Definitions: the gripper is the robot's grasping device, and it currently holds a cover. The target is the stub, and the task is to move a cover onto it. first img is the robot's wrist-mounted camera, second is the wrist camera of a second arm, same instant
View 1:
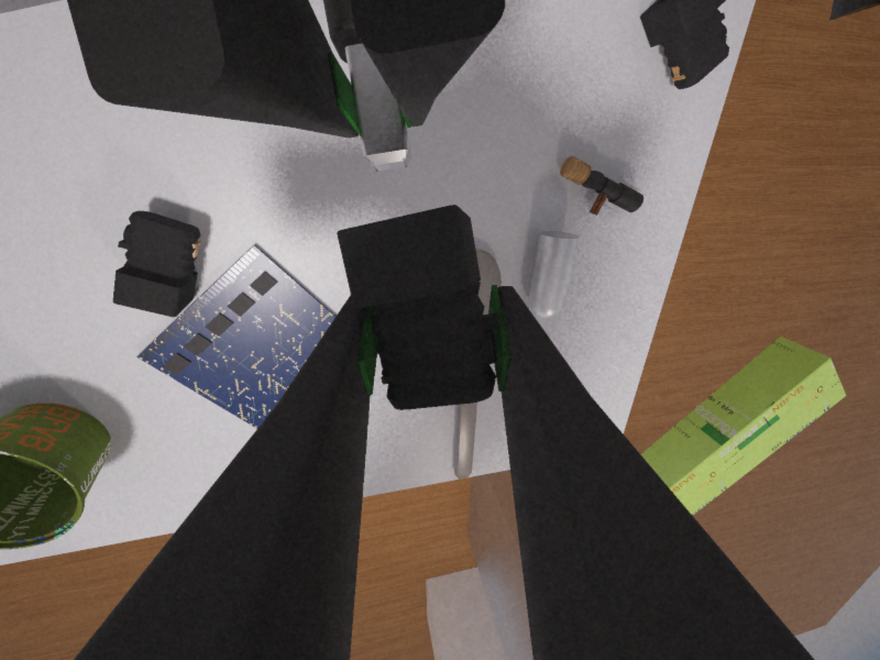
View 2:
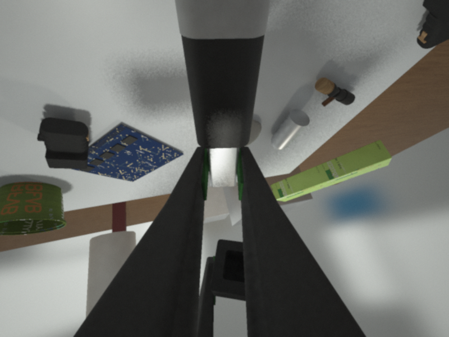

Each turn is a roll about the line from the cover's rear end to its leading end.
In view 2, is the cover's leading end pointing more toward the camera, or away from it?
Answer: toward
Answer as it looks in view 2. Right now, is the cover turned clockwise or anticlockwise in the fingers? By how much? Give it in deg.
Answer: 12 deg clockwise
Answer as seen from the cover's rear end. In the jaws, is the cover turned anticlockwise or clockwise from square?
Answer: anticlockwise
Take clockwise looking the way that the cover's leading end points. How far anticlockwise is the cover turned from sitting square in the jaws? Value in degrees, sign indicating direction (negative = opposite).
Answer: 12
